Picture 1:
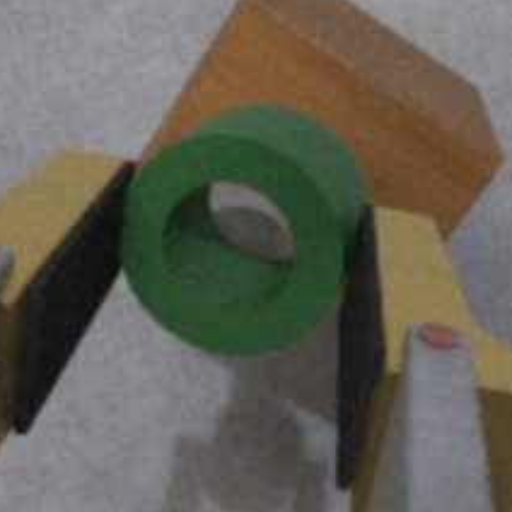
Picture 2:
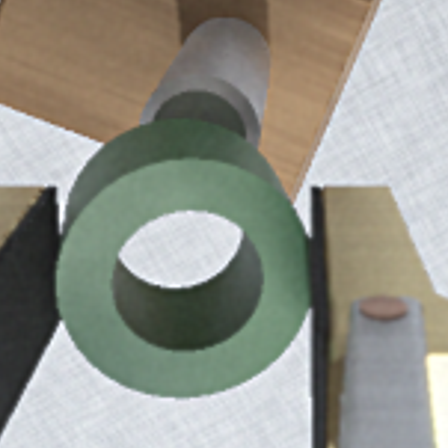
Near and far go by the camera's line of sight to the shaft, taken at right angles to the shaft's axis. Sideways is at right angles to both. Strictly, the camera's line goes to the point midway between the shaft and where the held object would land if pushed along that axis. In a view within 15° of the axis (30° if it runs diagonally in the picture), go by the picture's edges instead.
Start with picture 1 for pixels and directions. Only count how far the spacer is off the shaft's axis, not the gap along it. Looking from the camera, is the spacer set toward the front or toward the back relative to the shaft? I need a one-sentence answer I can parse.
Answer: It is set toward the front.

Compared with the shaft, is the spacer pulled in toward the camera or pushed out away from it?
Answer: Pulled in

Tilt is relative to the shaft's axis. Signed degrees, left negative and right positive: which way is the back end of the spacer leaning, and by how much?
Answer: -10.5°

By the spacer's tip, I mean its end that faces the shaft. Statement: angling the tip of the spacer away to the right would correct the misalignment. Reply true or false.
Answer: false

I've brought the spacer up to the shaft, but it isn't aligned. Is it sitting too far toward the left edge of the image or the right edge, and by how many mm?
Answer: The right edge, 2.1 mm
